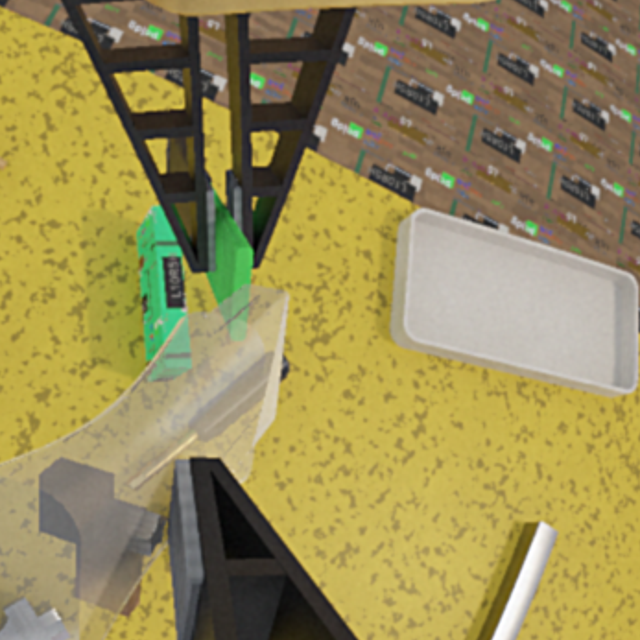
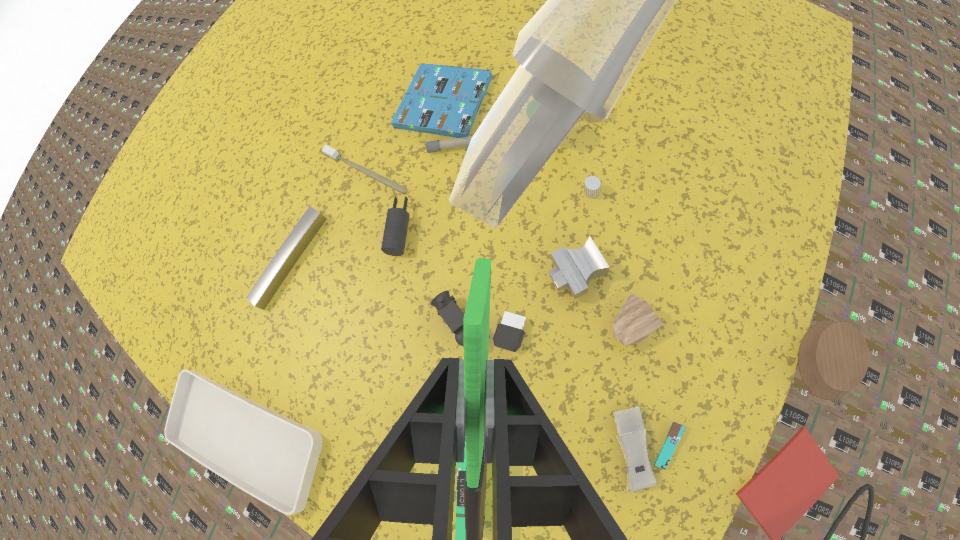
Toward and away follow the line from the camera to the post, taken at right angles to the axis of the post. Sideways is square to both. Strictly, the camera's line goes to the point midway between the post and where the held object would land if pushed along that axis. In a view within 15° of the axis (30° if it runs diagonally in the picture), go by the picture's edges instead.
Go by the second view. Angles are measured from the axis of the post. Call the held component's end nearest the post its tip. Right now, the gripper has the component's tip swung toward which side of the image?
Left

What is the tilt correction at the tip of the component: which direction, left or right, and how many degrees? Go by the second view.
Right, 30°

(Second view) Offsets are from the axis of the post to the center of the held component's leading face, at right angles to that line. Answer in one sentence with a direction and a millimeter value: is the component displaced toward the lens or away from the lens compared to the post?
It is displaced 2.9 mm away from the lens.

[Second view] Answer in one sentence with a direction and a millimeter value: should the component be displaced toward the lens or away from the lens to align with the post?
It should be displaced 2.9 mm toward the lens.

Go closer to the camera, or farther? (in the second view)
Closer.

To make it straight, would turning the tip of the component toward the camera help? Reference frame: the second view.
Yes
